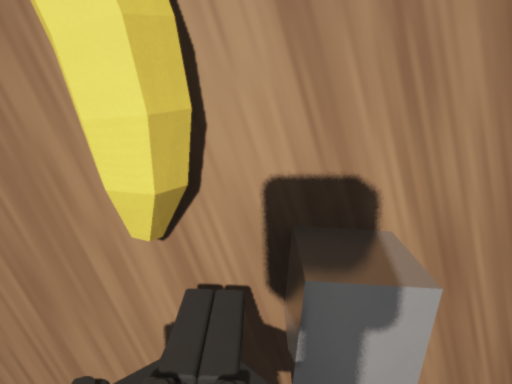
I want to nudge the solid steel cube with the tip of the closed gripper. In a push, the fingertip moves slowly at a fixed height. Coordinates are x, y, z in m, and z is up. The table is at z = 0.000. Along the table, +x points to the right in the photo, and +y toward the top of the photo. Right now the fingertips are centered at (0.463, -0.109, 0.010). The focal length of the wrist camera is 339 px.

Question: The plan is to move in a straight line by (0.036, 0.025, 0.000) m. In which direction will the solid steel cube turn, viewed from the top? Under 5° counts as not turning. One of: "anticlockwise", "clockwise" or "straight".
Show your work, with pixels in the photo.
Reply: The push goes from (215, 310) to (337, 240).
In the photo, it goes mostly right.
The center of mass is at (347, 301). Projected to the push's height, it's at (342, 289).
The push's line passes above the center of mass.
Pushing right, above the center of mass, turns it clockwise.
Answer: clockwise

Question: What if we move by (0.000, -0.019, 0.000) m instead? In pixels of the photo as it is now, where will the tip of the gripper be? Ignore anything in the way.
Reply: (217, 359)

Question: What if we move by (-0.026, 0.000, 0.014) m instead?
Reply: (113, 343)

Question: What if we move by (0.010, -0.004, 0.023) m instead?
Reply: (243, 381)

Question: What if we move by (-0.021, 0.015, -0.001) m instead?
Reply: (143, 266)
